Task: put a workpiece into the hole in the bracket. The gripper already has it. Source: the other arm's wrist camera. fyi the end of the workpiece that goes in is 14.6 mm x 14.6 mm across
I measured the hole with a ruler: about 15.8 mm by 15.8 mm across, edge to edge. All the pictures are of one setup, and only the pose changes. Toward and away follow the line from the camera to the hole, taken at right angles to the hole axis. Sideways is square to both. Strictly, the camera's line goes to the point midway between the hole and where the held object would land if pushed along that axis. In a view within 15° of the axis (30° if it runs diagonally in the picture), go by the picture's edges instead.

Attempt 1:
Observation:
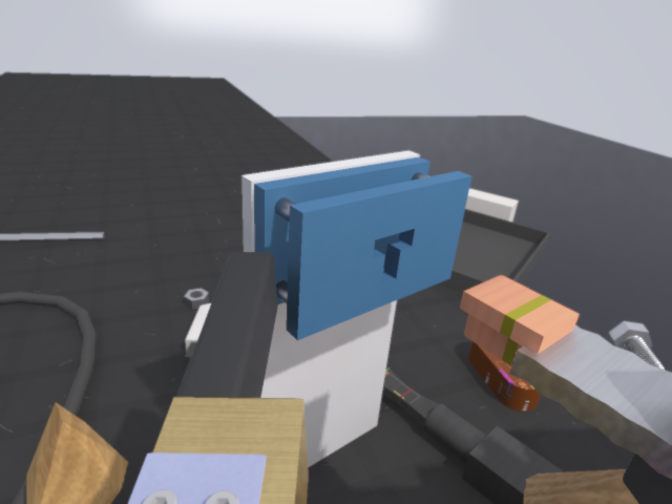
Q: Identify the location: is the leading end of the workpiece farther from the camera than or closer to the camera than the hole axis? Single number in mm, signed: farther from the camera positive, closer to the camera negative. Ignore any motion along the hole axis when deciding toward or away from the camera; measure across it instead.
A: 0.0
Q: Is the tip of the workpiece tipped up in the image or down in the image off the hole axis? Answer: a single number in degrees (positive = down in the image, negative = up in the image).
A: 0.0
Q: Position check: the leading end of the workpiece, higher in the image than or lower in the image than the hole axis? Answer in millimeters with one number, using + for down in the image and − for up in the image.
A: 0.0
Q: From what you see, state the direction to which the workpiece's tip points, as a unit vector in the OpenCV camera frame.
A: [-0.61, -0.40, 0.68]

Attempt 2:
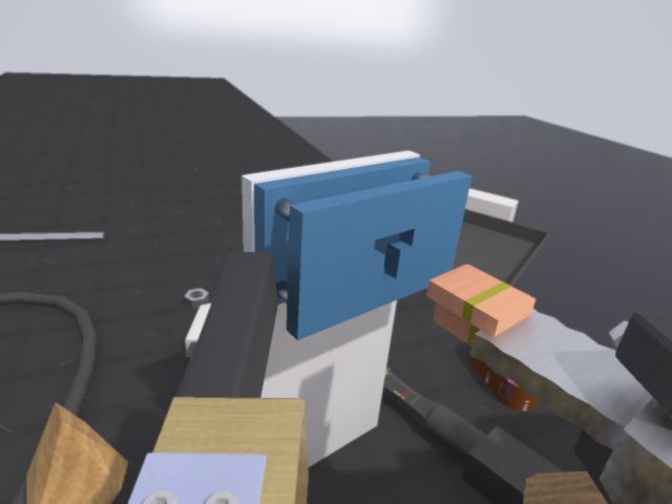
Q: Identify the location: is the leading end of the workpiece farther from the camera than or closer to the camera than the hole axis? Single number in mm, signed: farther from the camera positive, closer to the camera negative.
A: +1.0
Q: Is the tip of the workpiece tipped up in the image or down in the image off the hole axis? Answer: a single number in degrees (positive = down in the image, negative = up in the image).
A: 0.0
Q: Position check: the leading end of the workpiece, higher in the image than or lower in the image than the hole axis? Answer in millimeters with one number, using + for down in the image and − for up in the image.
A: +1.4
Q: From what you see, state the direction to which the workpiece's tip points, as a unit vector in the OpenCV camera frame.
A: [-0.61, -0.40, 0.68]
